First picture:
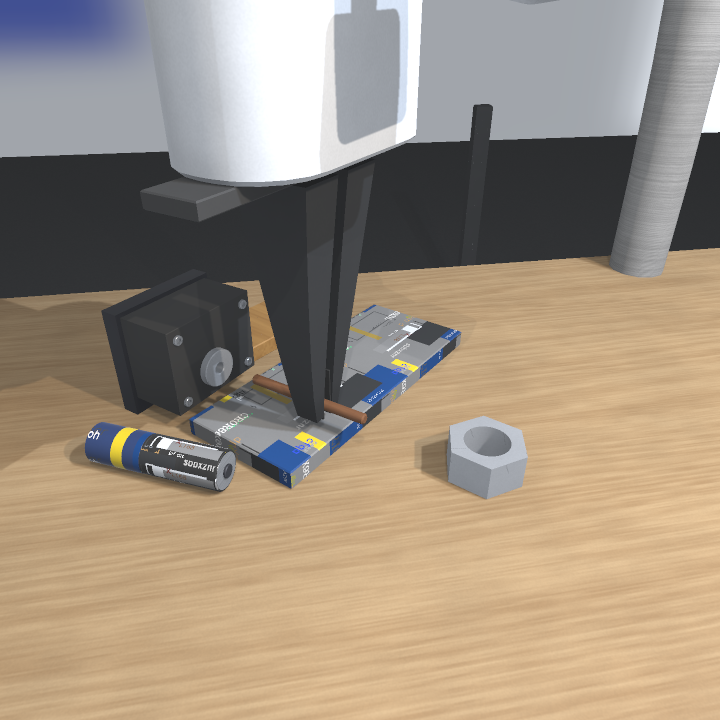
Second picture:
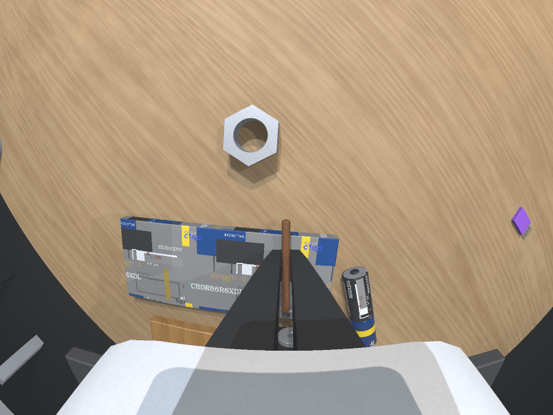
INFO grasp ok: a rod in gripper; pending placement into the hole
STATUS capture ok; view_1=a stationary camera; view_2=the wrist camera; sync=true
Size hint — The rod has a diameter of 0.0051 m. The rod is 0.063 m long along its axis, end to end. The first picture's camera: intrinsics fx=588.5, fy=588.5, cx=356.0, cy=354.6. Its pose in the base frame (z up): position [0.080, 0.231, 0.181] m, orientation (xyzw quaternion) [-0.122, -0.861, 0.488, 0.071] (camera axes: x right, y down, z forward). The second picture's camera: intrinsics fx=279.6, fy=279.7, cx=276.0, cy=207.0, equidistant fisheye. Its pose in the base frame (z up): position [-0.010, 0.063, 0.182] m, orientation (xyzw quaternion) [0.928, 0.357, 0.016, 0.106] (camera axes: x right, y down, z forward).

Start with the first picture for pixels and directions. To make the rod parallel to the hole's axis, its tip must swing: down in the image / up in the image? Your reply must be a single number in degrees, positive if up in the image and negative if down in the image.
0

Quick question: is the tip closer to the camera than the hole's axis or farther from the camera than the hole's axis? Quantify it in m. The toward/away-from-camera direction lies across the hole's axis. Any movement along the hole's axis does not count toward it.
Farther, 0.0046 m
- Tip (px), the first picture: (254, 378)
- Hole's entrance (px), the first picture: (220, 368)
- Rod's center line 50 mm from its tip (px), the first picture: (340, 410)
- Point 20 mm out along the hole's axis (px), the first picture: (251, 379)
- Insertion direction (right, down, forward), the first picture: [-0.85, -0.27, 0.45]
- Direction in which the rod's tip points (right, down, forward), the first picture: [-0.85, -0.27, 0.45]
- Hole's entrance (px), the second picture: (291, 334)
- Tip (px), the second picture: (285, 311)
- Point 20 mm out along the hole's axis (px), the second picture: (292, 311)
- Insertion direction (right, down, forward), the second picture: [0.01, 0.98, 0.21]
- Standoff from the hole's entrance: 0.0185 m
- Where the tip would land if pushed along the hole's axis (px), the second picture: (285, 332)
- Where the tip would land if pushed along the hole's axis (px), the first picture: (226, 368)
